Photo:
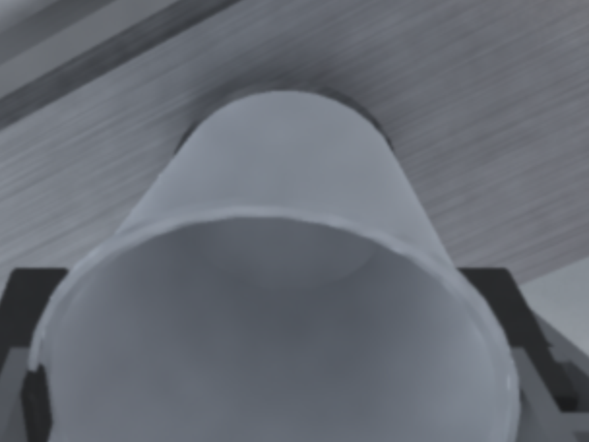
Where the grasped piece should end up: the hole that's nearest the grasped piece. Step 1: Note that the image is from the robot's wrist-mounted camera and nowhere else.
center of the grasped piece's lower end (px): (285, 198)
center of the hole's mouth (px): (282, 191)
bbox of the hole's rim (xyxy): [168, 80, 398, 288]
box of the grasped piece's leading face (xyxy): [174, 91, 402, 291]
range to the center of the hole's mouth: 16.7 cm
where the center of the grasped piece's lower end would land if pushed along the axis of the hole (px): (282, 178)
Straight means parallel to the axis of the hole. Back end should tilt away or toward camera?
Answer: toward
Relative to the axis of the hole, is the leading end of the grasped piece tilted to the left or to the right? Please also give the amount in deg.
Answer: right, 6.9°
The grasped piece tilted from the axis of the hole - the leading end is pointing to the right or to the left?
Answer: right
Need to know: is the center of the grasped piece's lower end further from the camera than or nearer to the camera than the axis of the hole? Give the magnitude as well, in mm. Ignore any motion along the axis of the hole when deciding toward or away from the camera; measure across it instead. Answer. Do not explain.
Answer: nearer, 2.8 mm
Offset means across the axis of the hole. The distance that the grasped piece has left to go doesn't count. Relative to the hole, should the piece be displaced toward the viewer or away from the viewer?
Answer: Away from the viewer
